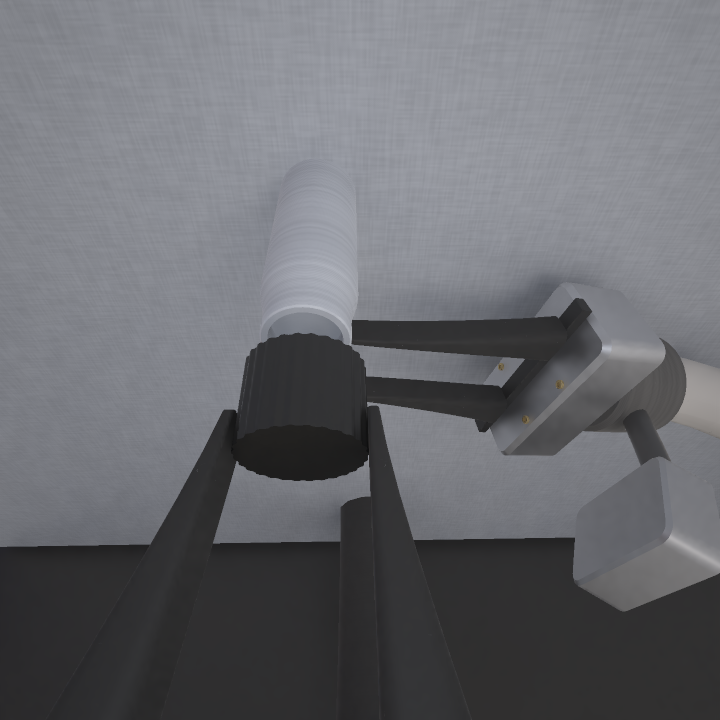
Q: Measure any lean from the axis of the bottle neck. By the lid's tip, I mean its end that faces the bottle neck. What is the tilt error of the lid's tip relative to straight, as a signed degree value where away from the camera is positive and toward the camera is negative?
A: -6°
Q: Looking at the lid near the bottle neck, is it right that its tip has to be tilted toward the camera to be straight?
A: No
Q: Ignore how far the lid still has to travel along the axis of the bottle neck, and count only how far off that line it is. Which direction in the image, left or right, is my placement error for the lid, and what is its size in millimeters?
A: Right, 1.0 mm
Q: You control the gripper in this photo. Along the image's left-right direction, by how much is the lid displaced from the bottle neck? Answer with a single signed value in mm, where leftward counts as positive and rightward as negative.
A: -1.0 mm
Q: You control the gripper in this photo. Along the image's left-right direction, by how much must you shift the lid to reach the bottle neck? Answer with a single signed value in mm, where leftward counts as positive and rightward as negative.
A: +1.0 mm
